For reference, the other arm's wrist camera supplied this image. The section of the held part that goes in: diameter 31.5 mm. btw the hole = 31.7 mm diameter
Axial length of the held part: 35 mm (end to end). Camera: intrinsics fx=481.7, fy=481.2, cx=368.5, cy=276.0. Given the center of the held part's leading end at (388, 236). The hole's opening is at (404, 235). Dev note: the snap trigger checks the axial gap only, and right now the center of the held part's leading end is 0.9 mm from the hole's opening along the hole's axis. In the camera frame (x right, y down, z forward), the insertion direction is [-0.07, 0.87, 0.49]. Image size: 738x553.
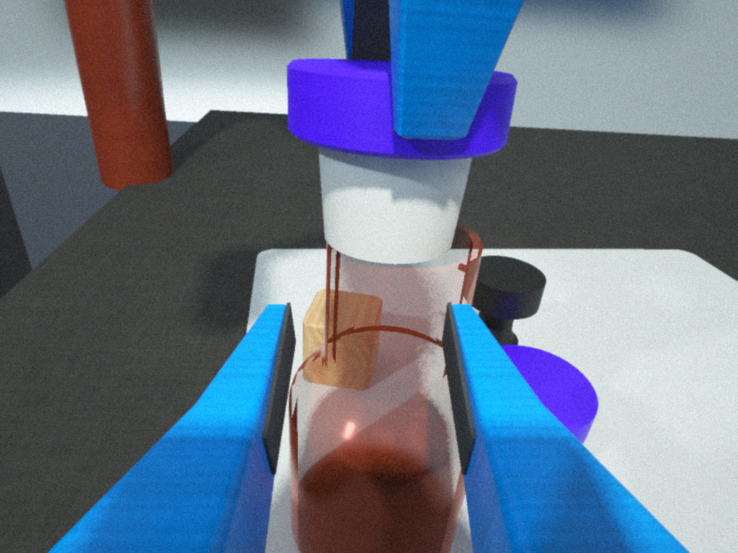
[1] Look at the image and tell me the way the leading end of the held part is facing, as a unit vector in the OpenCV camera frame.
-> [-0.06, 0.89, 0.45]
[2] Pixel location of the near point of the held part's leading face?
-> (384, 263)
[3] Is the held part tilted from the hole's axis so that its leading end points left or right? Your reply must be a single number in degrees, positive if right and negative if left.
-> 1
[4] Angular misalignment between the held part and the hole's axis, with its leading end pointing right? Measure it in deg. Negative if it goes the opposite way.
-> 1
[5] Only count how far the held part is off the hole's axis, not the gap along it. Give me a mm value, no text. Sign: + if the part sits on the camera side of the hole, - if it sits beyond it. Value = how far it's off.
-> 3.7
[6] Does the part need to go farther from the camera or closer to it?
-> Farther from the camera, by 3.7 mm.
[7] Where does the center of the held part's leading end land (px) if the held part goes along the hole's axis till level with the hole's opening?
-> (387, 240)
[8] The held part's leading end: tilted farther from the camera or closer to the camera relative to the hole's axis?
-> closer
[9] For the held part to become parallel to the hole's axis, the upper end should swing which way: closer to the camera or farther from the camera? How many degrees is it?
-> closer, 3°
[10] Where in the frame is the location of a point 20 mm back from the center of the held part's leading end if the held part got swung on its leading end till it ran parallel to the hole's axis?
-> (396, 148)
